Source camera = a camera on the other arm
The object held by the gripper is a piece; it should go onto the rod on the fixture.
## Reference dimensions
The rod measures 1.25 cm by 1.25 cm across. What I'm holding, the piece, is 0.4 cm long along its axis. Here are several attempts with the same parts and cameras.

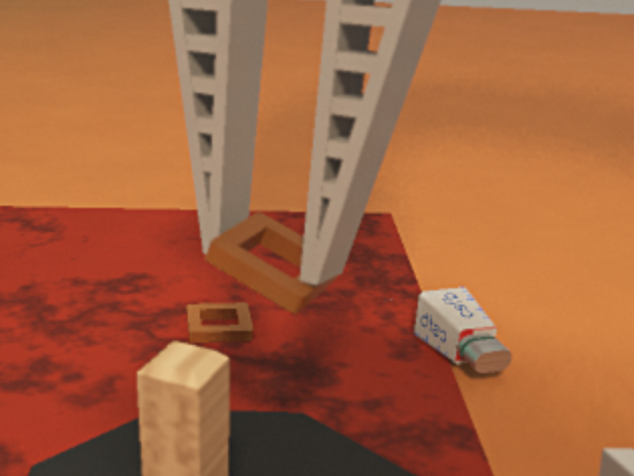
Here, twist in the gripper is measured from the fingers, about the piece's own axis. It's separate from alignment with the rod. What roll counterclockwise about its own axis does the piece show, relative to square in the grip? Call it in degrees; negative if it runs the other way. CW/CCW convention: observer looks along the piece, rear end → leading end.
7.4

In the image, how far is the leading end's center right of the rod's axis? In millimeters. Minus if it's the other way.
17.1

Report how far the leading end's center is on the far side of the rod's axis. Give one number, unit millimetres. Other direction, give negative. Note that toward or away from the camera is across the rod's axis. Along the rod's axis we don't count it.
25.4

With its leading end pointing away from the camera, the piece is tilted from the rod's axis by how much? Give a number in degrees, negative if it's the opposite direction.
8.5

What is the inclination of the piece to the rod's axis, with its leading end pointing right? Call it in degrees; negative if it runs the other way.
-18.1

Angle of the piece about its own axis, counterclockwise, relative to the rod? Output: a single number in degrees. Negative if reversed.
-3.1
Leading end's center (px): (272, 269)

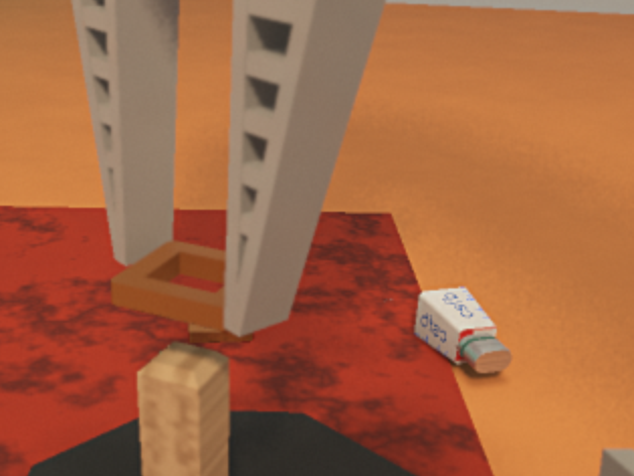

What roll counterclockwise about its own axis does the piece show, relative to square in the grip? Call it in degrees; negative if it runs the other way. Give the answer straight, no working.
26.6

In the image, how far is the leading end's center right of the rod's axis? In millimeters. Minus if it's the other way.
2.5

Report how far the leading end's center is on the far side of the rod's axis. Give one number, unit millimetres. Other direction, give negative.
-1.2

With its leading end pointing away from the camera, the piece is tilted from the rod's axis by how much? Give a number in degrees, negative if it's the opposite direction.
-0.1

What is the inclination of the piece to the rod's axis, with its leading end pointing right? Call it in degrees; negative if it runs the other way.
-2.1

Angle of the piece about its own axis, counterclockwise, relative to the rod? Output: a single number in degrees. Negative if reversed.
1.4
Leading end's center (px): (196, 294)
